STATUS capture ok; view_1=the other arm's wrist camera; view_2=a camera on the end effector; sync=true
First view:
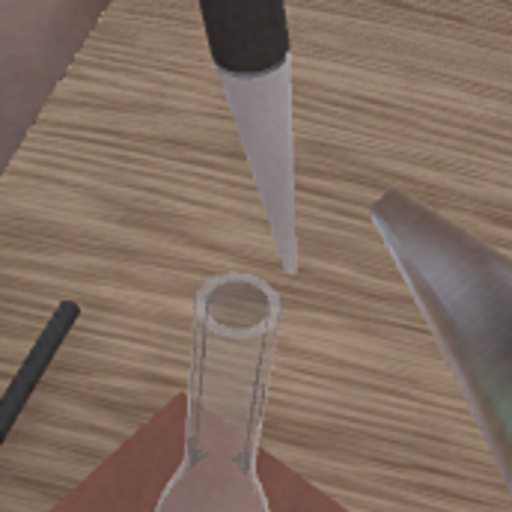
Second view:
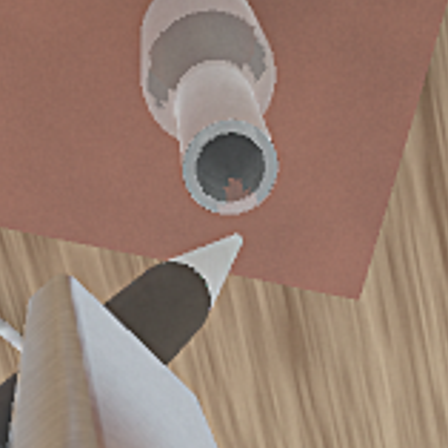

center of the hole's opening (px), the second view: (230, 167)
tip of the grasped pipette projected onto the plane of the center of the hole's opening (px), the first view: (281, 321)
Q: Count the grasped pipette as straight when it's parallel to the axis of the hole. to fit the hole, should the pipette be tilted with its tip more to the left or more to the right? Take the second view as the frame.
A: left
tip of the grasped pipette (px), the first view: (290, 269)
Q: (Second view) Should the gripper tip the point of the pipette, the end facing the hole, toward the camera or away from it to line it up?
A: Toward the camera
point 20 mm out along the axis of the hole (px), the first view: (248, 216)
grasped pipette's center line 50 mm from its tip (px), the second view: (164, 307)
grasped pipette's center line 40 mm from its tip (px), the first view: (256, 82)
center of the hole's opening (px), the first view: (237, 304)
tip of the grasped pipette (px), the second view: (236, 240)
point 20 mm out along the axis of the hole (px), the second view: (238, 202)
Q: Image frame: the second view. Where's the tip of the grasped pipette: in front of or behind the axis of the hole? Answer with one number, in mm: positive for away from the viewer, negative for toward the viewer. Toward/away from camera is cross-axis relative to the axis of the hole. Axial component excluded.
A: 8
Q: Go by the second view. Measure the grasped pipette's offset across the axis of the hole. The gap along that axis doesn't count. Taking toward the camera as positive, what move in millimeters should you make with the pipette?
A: 8 mm
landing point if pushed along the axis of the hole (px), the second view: (231, 217)
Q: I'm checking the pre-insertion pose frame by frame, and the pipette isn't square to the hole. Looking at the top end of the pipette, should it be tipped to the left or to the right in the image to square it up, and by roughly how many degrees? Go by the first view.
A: To the right, about 11°
